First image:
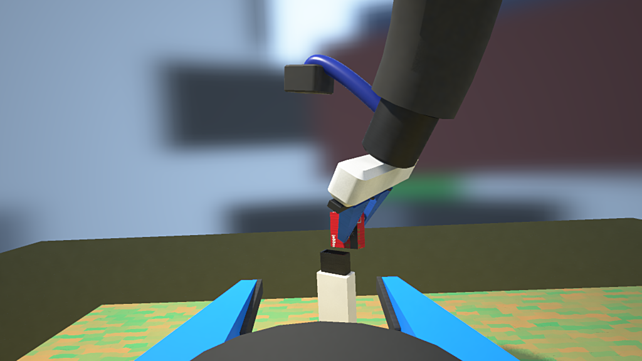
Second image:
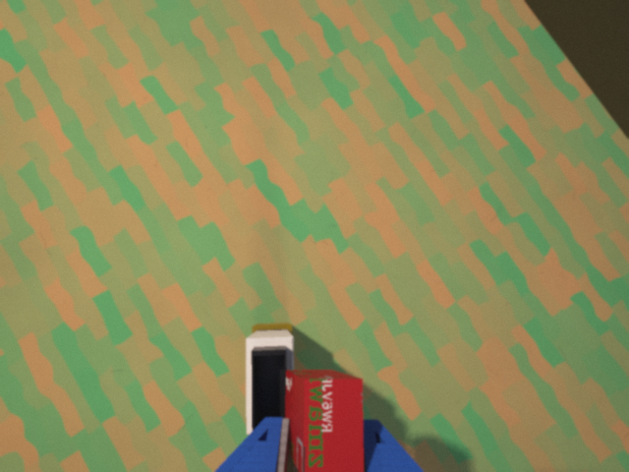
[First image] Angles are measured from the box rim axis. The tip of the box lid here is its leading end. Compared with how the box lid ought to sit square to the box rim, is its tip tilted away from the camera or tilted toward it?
Toward it

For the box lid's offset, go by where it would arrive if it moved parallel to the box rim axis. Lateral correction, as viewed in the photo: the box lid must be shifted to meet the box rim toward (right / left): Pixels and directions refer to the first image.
Left

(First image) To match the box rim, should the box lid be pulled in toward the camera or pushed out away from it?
Pulled in
